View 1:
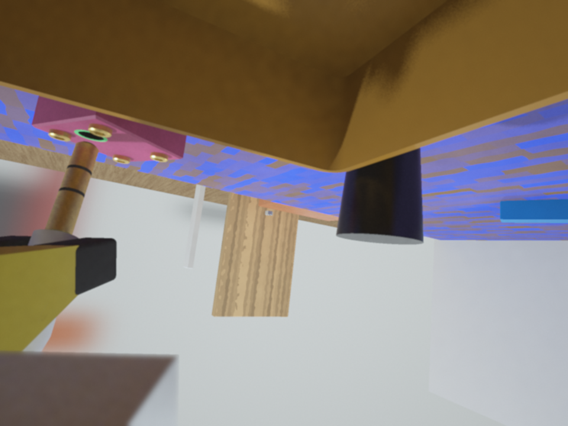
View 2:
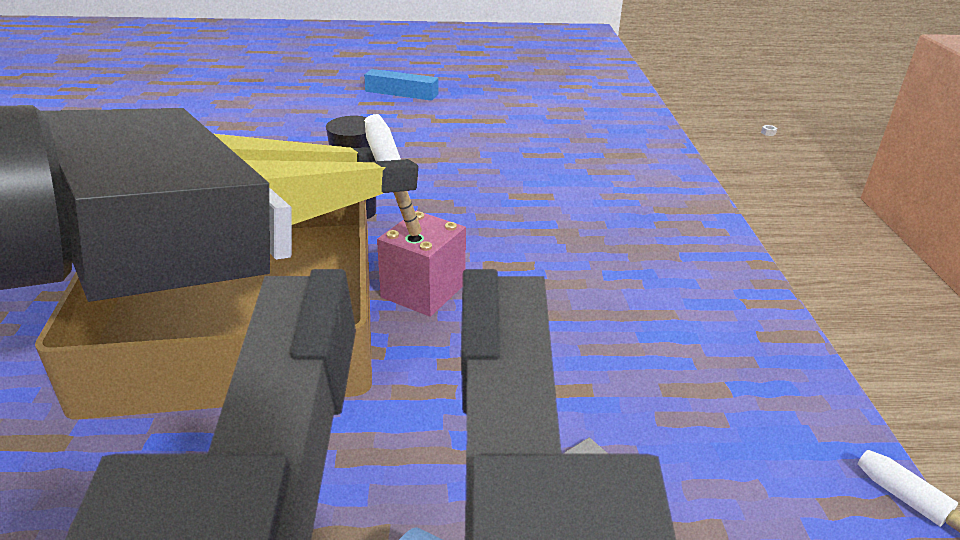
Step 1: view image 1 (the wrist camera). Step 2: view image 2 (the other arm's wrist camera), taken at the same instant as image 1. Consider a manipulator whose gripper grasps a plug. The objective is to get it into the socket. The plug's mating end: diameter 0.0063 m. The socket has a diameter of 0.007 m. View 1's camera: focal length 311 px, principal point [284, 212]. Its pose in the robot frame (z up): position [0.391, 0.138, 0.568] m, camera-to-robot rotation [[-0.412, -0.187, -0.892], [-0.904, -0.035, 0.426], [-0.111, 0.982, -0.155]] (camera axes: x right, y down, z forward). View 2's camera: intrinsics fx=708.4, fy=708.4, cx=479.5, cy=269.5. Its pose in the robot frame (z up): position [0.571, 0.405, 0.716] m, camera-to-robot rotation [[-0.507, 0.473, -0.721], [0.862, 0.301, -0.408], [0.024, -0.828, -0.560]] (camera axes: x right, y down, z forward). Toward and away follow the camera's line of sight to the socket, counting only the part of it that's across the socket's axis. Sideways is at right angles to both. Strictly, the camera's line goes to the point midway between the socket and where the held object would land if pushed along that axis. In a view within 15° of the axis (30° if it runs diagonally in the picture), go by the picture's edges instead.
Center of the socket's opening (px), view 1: [91, 135]
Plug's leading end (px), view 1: [88, 145]
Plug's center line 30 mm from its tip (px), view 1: [57, 236]
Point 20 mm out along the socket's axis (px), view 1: [77, 198]
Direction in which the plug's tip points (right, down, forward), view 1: [0.02, -0.91, 0.41]
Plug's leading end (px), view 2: [416, 233]
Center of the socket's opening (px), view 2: [414, 238]
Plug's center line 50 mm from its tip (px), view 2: [381, 142]
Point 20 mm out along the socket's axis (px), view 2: [413, 201]
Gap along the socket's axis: 3.1 mm
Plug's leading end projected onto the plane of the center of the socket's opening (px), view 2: [416, 238]
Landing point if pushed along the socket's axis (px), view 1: [90, 136]
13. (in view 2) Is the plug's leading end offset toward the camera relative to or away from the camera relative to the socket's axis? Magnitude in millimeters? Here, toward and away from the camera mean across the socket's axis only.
Toward, 0.3 mm
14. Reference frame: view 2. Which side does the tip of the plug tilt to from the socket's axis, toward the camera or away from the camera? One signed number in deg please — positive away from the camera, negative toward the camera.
3
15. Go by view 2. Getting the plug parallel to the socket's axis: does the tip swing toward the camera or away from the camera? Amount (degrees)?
Toward, 3°
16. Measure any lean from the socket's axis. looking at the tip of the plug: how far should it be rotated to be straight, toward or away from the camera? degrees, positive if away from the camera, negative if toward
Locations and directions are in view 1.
-16°
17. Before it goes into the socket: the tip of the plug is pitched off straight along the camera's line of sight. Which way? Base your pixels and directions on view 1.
Away from the lens
